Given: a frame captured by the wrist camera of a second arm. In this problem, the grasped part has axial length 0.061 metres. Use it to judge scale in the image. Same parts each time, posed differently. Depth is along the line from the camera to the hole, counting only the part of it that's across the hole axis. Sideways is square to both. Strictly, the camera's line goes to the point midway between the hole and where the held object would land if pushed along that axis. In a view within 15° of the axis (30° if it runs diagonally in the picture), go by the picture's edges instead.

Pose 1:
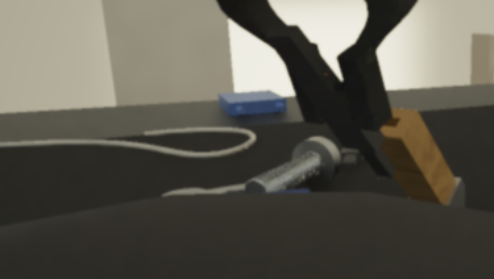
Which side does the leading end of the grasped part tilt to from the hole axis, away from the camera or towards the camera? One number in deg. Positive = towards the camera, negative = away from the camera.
+2
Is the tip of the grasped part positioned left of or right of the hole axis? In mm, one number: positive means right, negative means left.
-10.0
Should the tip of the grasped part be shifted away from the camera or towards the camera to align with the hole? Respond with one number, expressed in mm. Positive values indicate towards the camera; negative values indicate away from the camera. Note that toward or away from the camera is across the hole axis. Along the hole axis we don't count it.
-19.6
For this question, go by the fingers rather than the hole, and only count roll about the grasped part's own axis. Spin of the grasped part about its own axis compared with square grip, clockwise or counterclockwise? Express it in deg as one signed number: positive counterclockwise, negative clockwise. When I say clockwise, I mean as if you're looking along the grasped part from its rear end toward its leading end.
0
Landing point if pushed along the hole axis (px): [387, 174]

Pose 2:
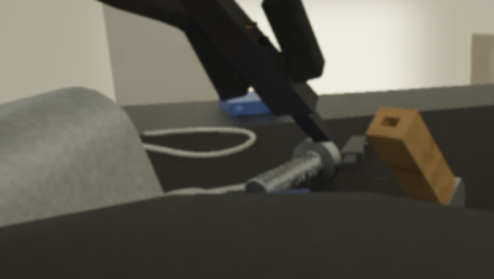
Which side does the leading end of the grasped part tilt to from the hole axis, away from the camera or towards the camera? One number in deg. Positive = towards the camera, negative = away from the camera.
-4
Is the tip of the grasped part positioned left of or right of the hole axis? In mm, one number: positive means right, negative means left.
-19.9
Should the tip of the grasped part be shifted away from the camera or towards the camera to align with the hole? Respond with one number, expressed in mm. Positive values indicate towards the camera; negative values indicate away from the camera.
-15.5
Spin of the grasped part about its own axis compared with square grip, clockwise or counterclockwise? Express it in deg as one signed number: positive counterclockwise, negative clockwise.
-15
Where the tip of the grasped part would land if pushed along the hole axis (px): [359, 183]

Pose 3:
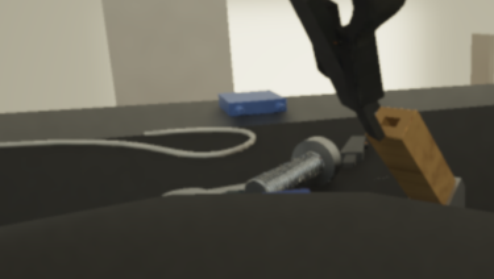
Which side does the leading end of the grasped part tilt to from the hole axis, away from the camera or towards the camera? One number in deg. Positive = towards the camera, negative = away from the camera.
-5
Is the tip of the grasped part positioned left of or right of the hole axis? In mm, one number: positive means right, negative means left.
-6.3
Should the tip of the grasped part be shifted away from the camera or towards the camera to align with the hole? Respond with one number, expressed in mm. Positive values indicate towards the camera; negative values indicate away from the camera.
-4.8
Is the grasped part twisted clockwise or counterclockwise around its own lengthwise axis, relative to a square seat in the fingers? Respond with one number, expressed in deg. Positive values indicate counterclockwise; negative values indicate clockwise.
+11
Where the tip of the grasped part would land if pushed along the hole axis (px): [379, 140]

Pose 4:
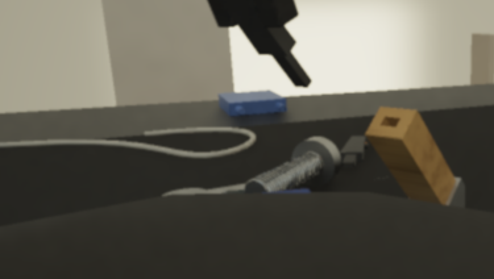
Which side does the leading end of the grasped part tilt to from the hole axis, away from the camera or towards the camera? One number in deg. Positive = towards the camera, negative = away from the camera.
0
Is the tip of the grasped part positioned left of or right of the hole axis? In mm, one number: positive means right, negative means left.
-16.6
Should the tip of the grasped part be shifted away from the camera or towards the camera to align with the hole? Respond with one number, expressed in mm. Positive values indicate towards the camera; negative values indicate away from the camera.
+9.9
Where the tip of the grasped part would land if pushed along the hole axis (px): [339, 133]

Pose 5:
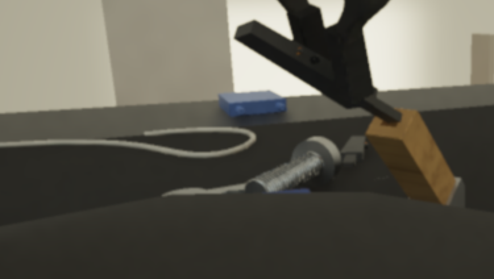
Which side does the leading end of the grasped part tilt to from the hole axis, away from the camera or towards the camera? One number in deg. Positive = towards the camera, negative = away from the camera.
-1
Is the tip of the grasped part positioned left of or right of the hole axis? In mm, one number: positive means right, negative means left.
+2.0
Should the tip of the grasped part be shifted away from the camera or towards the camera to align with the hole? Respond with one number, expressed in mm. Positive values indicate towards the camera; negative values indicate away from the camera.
-3.7
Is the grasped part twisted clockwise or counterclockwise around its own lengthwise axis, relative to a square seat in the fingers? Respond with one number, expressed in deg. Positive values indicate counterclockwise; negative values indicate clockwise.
+25
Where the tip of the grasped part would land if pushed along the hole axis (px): [399, 125]
